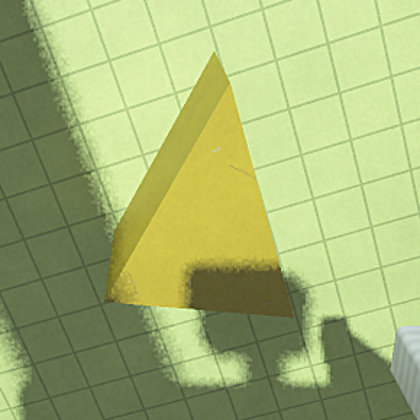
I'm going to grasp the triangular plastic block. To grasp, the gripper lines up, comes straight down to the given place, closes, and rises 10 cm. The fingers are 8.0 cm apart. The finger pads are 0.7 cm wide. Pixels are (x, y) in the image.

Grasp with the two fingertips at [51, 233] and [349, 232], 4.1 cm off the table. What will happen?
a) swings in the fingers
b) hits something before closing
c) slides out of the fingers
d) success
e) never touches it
d
